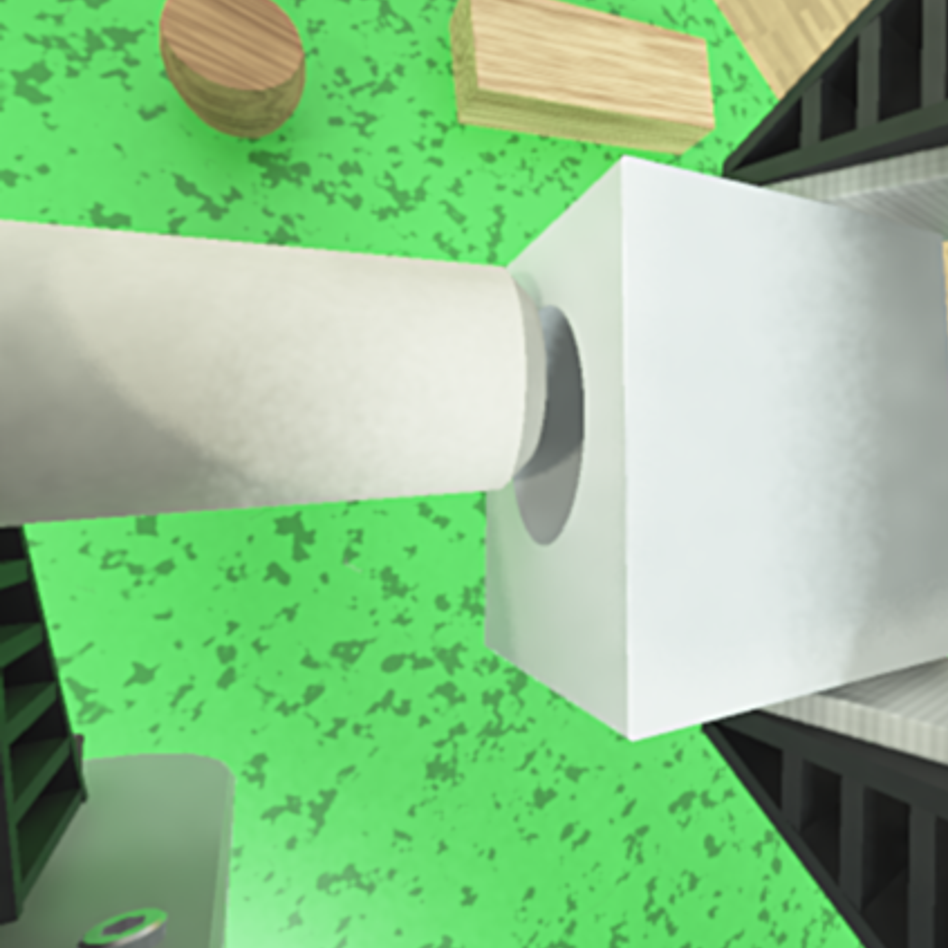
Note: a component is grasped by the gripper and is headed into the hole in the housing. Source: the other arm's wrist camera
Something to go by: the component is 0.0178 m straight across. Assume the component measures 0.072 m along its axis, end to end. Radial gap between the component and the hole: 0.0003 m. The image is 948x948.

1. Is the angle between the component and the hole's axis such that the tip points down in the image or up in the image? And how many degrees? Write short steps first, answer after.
Tip at (521,378)
20 mm back along its center line: (207,375)
If it were straight, that would be at (207,364)
The difference has a component of 10.3 px down in the image
At about 15.13 px/mm, that's 10.3 / 15.13 = 0.7 mm
Its rear end leans asin(0.7 / 20) = 2° that way, so its tip points up in the image
So: 2° up

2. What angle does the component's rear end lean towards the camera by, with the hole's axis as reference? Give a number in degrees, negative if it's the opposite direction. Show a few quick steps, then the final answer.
Tip at (521,378)
20 mm back along its center line: (207,375)
If it were straight, that would be at (207,364)
The difference has a component of 0.4 px away from the camera
At about 1.03 px/mm, that's 0.4 / 1.03 = 0.4 mm
Its rear end leans asin(0.4 / 20) = 1° that way, so its tip points towards the camera
So: -1

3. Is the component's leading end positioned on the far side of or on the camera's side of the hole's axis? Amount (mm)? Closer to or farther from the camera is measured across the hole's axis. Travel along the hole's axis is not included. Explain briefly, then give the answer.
Tip at (521,378), hole at (542,424)
Gap along the axis ≈ 0.4 mm
Pushed straight in, it lands at (527,378)
Its miss has a component of 17.4 px away from the camera
Scale that way ≈ 3.73 px/mm
Offset = 17.4 / 3.73 = 4.7 mm
So: 4.7 mm to the far side

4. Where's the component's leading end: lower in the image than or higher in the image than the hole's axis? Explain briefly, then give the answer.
Tip at (521,378), hole at (542,424)
Gap along the axis ≈ 0.4 mm
Pushed straight in, it lands at (527,378)
Its miss has a component of 45.2 px up in the image
Scale that way ≈ 12.52 px/mm
Offset = 45.2 / 12.52 = 3.6 mm
So: higher

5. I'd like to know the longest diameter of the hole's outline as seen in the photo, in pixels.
240

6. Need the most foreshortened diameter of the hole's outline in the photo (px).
74

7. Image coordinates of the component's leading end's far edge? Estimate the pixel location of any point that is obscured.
(501,379)

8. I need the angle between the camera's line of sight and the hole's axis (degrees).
73

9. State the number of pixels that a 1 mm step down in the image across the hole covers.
13.0

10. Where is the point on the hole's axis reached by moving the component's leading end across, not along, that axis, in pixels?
(537,424)
